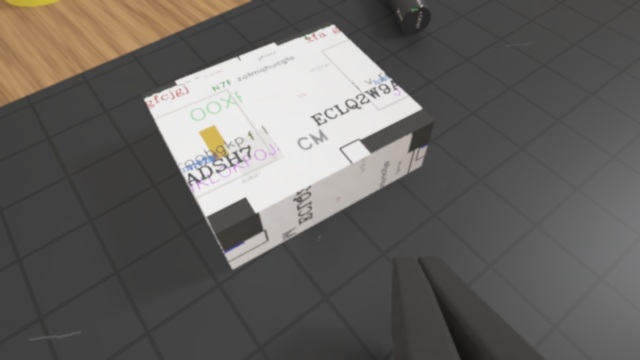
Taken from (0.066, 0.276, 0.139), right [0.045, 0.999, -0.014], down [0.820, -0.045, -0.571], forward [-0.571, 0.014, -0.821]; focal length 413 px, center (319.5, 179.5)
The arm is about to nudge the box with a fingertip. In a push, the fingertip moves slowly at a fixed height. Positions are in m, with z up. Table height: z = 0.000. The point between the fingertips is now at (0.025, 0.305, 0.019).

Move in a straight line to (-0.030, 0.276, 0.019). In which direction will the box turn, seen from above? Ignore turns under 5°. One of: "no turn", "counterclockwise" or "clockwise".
no turn

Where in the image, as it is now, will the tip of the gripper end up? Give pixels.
(311, 151)

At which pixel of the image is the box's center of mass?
(286, 131)

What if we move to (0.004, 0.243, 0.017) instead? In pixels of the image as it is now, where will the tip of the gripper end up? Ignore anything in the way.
(216, 241)

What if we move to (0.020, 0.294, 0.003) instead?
(373, 296)

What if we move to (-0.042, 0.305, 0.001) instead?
(380, 154)

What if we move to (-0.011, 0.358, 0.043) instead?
(583, 139)
